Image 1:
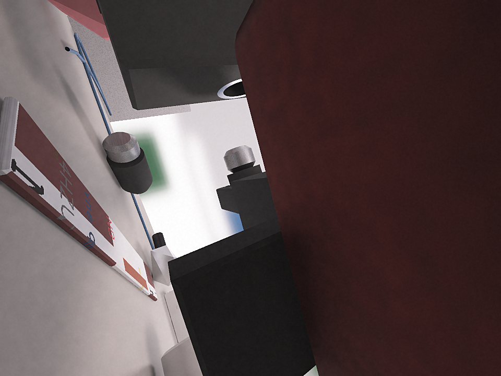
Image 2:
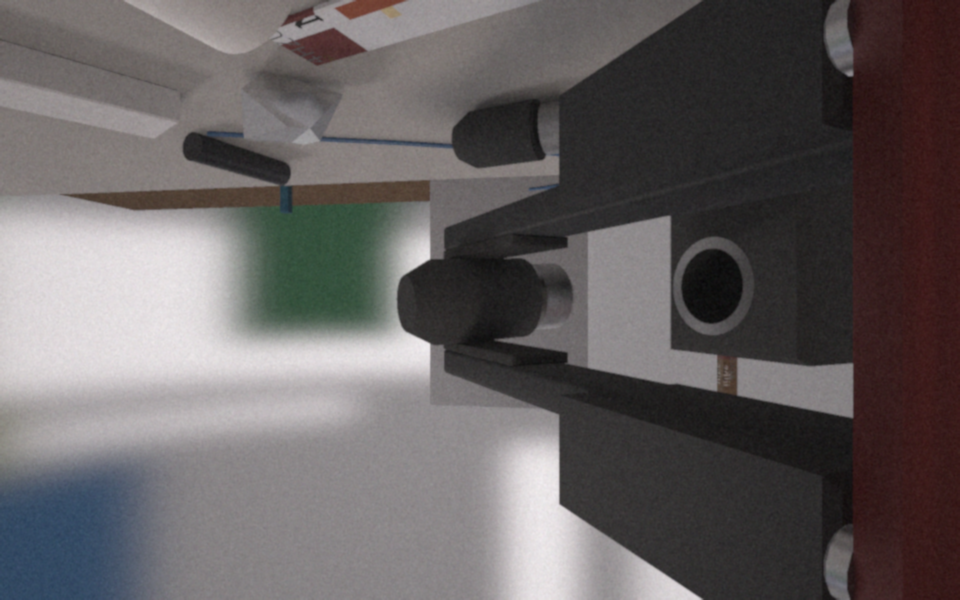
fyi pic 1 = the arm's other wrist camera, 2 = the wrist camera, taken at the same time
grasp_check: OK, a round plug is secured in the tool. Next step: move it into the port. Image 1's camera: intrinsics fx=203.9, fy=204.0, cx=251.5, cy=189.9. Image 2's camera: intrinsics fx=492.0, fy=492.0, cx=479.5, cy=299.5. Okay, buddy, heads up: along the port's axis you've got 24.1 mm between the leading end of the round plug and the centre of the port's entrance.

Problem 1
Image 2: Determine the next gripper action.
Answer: Swing the round plug's tail end 3° toward the top of the picture and 5° away from the viewer, pivoting on its tip. Move the round plug 2.8 mm toward the top of the picture and 31.6 mm toward the viewer. Then slide it straight in.
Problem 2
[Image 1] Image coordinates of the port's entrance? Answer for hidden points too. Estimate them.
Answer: (243, 88)
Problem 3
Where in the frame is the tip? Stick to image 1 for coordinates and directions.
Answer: (236, 148)
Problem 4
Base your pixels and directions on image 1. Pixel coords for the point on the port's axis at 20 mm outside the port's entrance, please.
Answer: (253, 131)
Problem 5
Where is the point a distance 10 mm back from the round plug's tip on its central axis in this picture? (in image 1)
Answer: (241, 163)
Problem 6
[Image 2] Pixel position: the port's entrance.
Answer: (710, 286)
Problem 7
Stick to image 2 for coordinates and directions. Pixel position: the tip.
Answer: (560, 295)
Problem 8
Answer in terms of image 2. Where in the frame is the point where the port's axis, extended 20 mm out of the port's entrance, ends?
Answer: (647, 285)
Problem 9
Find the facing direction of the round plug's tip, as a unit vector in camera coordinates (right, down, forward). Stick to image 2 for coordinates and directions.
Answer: [0.89, -0.05, 0.46]
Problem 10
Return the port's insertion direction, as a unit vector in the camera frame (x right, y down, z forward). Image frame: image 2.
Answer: [0.92, 0.00, 0.39]
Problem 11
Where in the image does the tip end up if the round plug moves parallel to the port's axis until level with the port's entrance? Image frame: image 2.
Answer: (626, 295)
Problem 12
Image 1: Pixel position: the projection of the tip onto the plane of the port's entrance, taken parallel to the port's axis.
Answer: (225, 109)
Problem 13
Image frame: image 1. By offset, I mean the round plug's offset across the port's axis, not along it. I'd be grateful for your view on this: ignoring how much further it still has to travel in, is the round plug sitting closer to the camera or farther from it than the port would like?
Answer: farther
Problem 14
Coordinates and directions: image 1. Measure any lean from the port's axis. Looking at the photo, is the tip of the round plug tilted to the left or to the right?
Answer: To the left.
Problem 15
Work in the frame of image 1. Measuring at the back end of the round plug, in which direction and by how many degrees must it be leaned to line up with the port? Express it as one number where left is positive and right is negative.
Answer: +5°
